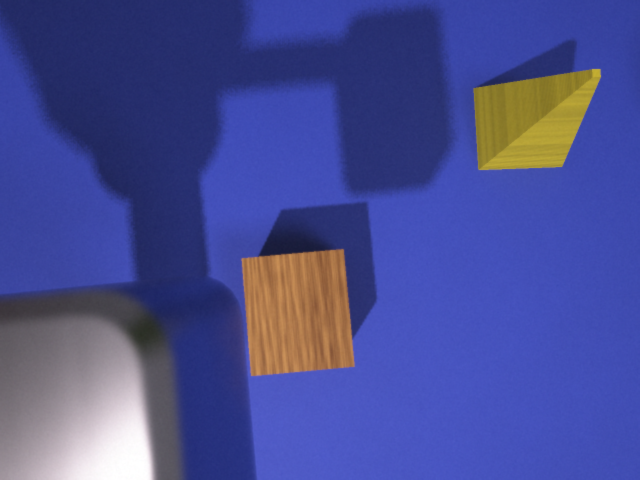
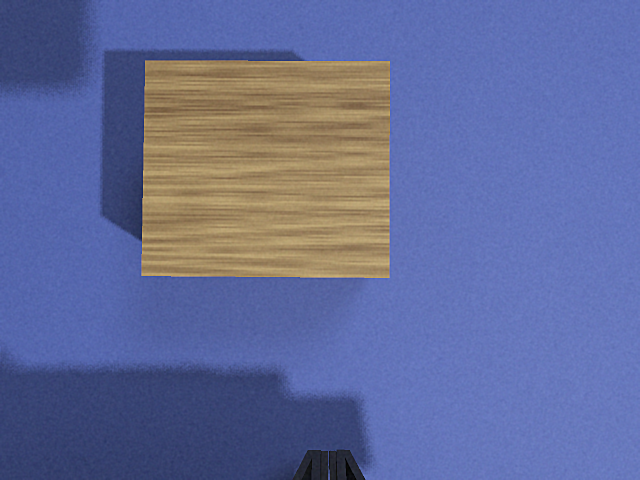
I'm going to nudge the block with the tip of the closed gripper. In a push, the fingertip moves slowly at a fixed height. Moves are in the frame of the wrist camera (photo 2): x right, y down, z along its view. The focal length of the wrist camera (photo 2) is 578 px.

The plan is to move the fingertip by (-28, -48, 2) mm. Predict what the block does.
It slides, and turns clockwise by about 20° (seen from above).

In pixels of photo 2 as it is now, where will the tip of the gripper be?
(195, 229)

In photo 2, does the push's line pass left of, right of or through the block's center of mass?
Left of it

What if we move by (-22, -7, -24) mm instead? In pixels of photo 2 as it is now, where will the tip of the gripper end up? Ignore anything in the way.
(201, 468)
